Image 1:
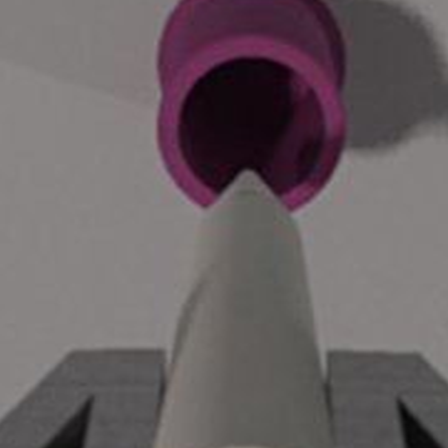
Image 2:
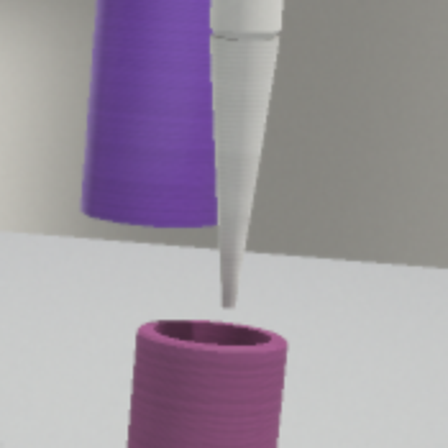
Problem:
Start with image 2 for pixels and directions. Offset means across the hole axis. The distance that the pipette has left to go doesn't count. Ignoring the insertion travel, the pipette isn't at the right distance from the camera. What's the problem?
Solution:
It's too far from the camera.
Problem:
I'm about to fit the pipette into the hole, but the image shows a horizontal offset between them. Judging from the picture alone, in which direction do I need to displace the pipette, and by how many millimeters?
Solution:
Left, 1.8 mm.
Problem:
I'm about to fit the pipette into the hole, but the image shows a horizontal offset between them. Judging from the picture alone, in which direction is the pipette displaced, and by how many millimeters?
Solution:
Right, 1.8 mm.
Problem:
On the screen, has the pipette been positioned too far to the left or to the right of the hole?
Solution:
It has been positioned too far to the right.
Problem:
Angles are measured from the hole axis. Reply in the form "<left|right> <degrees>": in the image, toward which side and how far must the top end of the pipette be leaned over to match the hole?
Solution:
right 2.0
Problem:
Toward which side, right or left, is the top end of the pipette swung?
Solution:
left
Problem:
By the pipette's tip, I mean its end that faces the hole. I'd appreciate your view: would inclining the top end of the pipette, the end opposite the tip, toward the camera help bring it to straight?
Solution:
No
